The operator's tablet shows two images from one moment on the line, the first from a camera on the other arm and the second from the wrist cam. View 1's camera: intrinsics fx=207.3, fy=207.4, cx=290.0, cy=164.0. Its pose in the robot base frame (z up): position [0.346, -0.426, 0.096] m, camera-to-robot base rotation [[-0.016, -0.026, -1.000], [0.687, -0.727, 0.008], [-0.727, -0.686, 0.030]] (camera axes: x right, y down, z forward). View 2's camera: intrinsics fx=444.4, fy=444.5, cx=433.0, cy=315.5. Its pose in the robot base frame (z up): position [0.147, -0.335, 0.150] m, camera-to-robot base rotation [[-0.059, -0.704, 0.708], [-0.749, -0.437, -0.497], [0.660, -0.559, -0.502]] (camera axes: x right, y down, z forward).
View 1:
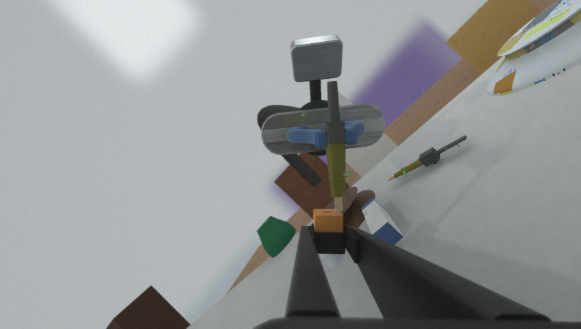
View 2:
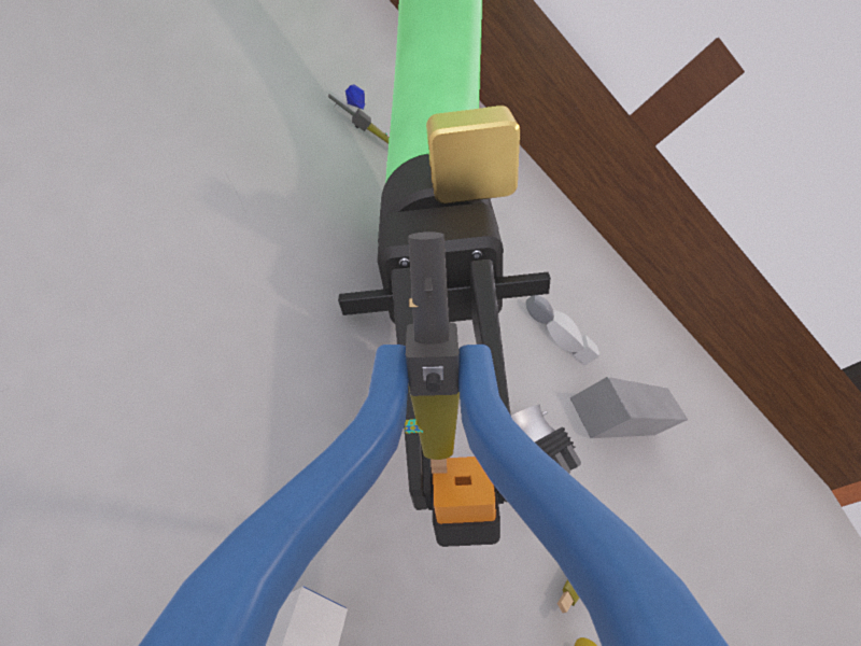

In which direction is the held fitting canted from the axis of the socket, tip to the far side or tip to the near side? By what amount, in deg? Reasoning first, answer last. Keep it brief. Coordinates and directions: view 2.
Tip at [439, 469]
50 mm back along its center line: [433, 360]
If it were straight, that would be at [420, 356]
The difference has a component of 5.5 px to the near side
At about 3.11 px/mm, that's 5.5 / 3.11 = 1.8 mm
Its rear end leans asin(1.8 / 50) = 2° that way, so its tip points to the far side
Final answer: far side, 2 deg

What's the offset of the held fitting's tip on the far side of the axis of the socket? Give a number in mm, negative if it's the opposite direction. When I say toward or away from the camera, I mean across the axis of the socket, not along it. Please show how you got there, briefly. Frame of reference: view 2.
View 2: tip at [439, 469], socket at [462, 480]
View 1: tip at [339, 210], socket at [327, 212]
Let g be the gap along the axis, d the offset away from view 2's camera, and s the offset to the right in view 2
s ≈ -6.7 mm
In view 2 it looks 3.7 mm out along the axis: 0.48 g + 0.87 d + 0.04 s = 3.7
In view 1 it looks 1.1 mm out along the axis: 0.96 g - 0.26 d - 0.05 s = 1.1
Solving: g = 1.8 mm, d = 3.6 mm
Final answer: 3.6

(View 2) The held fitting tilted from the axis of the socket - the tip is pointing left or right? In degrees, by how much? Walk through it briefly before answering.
Tip at [439, 469]
50 mm back along its center line: [433, 360]
If it were straight, that would be at [420, 356]
The difference has a component of 11.9 px right
At about 4.32 px/mm, that's 11.9 / 4.32 = 2.8 mm
Its rear end leans asin(2.8 / 50) = 3° that way, so its tip points left
Final answer: left, 3 deg
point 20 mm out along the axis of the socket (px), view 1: [327, 182]
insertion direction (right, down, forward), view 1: [0.00, 1.00, 0.05]
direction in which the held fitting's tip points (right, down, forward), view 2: [0.04, 0.74, 0.68]
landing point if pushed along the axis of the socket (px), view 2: [439, 472]
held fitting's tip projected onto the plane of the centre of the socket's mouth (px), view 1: [339, 213]

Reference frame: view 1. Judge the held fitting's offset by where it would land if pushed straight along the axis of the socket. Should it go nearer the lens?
No

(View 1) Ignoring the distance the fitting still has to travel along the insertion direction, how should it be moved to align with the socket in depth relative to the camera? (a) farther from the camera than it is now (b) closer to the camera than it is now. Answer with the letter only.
a

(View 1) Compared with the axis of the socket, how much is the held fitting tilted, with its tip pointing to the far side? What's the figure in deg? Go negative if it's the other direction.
-1

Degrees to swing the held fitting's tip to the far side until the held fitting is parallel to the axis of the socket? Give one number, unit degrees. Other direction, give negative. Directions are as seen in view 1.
1
